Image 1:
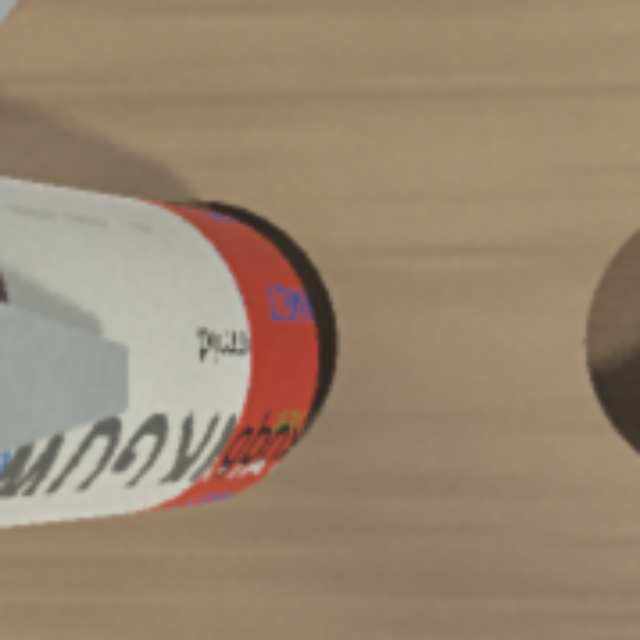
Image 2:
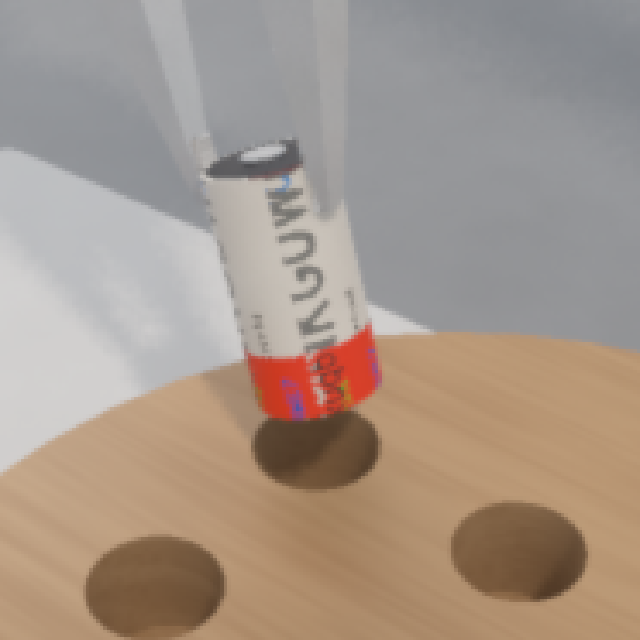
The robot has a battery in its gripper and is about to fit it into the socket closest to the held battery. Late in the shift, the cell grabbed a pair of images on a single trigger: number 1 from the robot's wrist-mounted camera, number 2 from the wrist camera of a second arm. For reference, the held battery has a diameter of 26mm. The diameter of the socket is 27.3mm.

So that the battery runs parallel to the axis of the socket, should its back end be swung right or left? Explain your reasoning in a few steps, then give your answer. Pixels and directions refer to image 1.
Tip at [185, 357]
10 mm back along its center line: [131, 356]
If it were straight, that would be at [169, 369]
The difference has a component of 39.5 px left
At about 11.76 px/mm, that's 39.5 / 11.76 = 3.4 mm
Its back end leans asin(3.4 / 10) = 20° that way, so its tip points right
Answer: right

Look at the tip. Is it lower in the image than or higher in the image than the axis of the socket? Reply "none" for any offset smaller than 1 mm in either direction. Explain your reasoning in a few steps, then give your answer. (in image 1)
Tip at [185, 357], socket at [195, 343]
Gap along the axis ≈ 15.8 mm
Pushed straight in, it lands at [207, 342]
Its miss has a component of 1.1 px up in the image
Scale that way ≈ 10.46 px/mm
Offset = 1.1 / 10.46 = 0.1 mm
Answer: none

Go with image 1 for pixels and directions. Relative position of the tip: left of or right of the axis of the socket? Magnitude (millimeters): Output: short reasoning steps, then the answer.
Tip at [185, 357], socket at [195, 343]
Gap along the axis ≈ 15.8 mm
Pushed straight in, it lands at [207, 342]
Its miss has a component of 11.3 px right
Scale that way ≈ 10.35 px/mm
Offset = 11.3 / 10.35 = 1.1 mm
Answer: 1.1 mm right

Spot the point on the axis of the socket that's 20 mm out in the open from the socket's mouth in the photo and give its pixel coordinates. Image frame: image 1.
[166, 363]

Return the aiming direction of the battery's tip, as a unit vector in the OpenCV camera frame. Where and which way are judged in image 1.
[0.47, -0.02, 0.88]

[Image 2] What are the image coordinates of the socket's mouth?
[316, 445]

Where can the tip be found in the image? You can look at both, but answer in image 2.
[320, 391]

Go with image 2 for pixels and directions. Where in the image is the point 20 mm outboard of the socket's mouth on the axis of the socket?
[315, 373]

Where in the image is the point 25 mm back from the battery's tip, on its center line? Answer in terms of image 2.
[293, 277]

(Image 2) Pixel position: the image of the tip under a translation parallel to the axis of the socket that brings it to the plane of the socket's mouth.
[320, 447]

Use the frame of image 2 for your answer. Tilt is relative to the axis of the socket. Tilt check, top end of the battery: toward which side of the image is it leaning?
Left
